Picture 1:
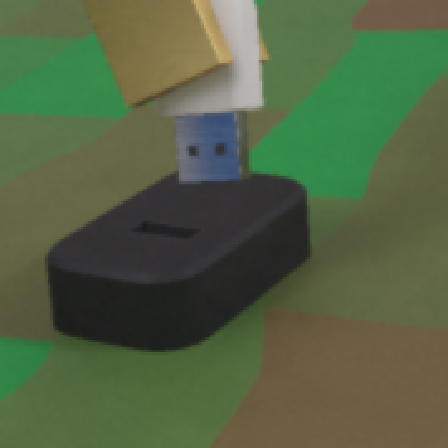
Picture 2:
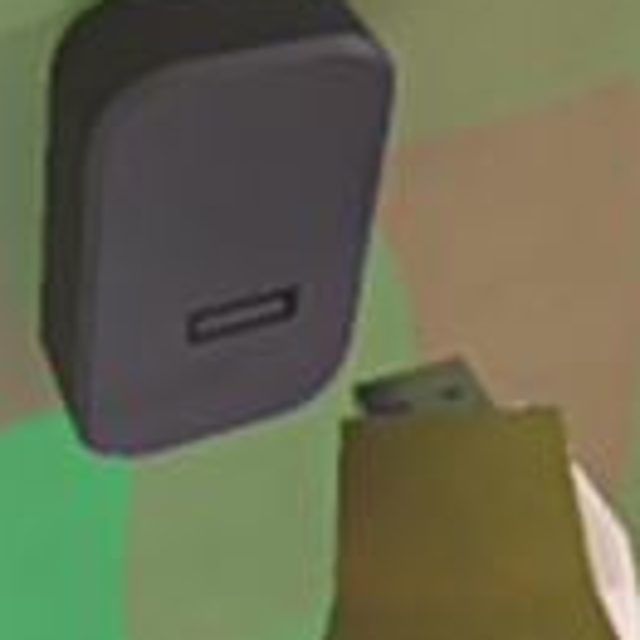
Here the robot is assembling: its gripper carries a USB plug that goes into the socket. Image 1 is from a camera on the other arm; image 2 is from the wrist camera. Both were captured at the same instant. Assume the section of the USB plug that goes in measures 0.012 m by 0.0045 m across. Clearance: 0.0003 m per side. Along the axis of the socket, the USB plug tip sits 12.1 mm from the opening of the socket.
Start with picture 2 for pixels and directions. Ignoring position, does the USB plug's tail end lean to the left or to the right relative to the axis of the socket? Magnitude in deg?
left, 1 degree

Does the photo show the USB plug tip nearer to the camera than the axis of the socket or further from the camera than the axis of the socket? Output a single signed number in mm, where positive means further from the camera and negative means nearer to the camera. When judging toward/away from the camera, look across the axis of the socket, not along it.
+8.5

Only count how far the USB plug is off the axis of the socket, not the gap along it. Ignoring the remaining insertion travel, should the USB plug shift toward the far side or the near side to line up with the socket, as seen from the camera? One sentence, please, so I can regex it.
It should shift toward the near side.

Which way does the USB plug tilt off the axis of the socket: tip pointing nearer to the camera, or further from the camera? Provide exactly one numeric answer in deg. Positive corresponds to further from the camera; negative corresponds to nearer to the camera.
+17

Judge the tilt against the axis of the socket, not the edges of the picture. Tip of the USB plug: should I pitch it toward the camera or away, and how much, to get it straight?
Toward, 17°

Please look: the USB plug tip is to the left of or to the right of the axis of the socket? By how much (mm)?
right, 10.7 mm

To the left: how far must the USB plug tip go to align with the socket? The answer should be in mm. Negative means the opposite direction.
+10.7

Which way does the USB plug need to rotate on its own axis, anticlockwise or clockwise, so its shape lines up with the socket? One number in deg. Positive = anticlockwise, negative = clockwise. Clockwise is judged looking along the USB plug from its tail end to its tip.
-6

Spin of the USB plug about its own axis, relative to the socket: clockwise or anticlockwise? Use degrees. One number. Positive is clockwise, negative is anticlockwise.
-6
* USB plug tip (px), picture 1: (214, 181)
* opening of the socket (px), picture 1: (165, 230)
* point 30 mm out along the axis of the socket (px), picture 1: (151, 72)
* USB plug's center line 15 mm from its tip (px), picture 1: (208, 95)
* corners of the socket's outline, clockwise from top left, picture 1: (128, 231), (144, 221), (202, 230), (187, 240)
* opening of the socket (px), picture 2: (244, 315)
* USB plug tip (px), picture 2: (407, 386)
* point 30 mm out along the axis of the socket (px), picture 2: (372, 555)
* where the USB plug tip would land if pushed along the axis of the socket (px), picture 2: (356, 303)
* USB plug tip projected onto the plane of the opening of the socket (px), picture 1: (220, 246)
